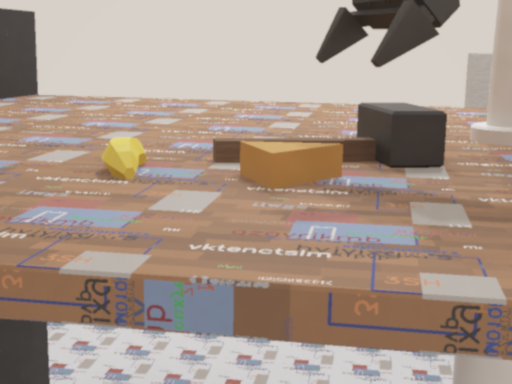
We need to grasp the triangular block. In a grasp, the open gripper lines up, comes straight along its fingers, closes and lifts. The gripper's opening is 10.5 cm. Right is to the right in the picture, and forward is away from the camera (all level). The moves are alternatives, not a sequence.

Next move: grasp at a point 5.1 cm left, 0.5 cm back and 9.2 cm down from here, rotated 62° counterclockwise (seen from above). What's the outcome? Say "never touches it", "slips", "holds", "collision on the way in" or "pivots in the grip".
holds

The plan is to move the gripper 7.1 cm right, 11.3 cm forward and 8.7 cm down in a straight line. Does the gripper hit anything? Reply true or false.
true

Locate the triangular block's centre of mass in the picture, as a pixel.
(285, 162)

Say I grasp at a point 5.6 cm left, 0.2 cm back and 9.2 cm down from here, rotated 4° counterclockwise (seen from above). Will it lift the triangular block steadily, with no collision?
Yes
